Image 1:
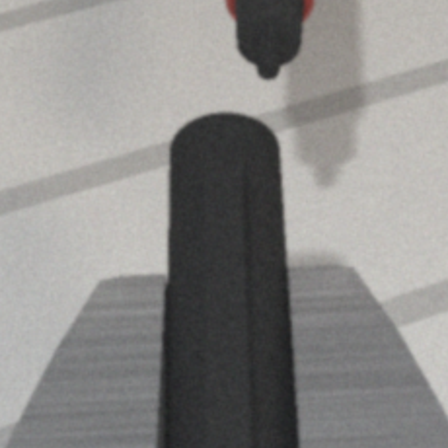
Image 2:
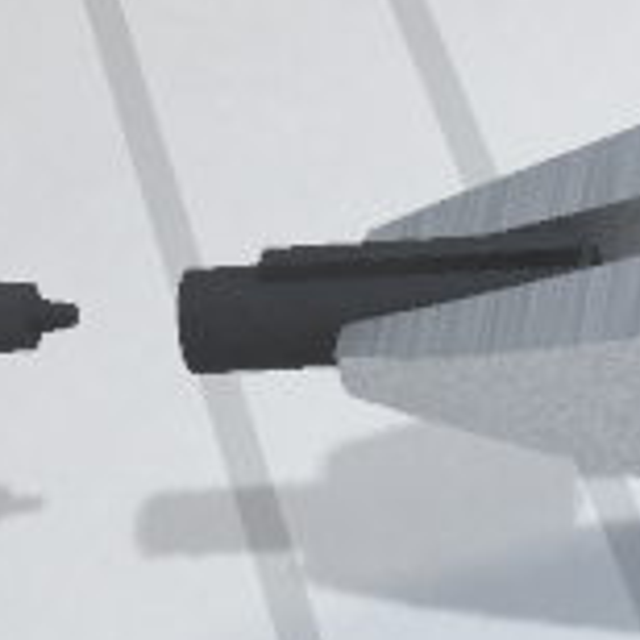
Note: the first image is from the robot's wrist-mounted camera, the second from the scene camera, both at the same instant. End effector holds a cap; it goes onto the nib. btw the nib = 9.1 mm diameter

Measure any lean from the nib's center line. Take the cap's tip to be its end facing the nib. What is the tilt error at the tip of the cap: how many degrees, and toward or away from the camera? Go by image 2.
2.5° toward the camera
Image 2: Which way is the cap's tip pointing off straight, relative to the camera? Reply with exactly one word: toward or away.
toward
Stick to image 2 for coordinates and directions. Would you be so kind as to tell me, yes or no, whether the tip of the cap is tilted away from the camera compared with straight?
No
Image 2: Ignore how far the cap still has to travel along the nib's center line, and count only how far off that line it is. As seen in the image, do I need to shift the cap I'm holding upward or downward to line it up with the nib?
upward
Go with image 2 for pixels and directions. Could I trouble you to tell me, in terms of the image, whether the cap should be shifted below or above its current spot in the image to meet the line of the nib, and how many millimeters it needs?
Above, 1.1 mm
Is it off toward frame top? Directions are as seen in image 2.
No
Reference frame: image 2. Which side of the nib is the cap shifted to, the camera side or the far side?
The camera side, 4.9 mm.
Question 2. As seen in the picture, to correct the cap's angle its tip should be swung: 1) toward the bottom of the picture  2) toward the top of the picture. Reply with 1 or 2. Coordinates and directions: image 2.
2
